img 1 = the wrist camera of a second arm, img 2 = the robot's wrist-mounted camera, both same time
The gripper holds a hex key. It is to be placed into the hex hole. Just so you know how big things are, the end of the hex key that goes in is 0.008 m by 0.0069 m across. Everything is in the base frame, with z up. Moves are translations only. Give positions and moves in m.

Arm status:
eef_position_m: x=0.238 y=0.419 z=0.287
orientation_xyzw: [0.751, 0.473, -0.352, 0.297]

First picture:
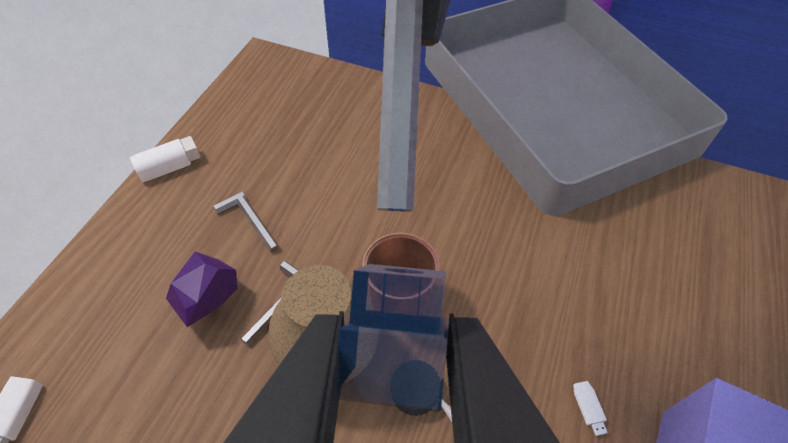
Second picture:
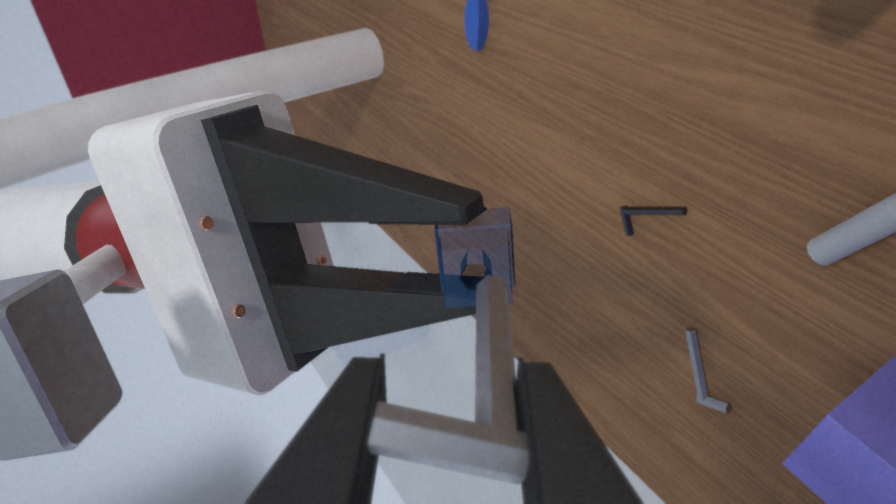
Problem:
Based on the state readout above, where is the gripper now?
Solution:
x=0.238 y=0.419 z=0.287
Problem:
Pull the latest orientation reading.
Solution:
[0.751, 0.473, -0.352, 0.297]
